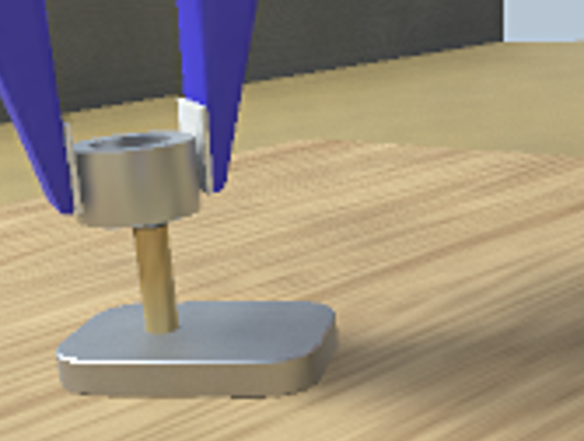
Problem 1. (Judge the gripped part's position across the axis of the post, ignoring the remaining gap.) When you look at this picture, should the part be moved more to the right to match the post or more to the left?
right
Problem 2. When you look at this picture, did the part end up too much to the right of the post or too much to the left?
left
